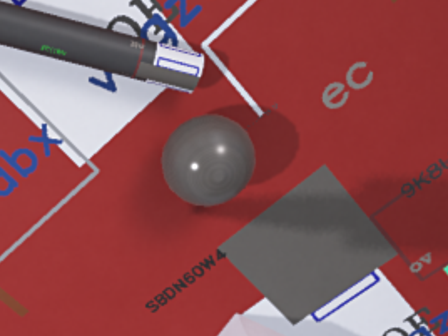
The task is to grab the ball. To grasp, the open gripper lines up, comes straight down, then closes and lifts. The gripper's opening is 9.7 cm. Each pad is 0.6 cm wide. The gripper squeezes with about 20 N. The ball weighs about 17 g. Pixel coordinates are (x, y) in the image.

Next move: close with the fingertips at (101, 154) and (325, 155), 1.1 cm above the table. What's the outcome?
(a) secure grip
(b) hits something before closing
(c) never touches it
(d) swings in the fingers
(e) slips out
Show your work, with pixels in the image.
Way in: clear.
The fingers overlap it by 2.7 cm from their tips.
Width at the pads: 3.7 cm
Once gripped, the pads press on it head-on.
Weight: about 17 g
Center of mass: (207, 160), 0.1 cm horizontally from the middle of where it's gripped
The pads can hold that.
Answer: a
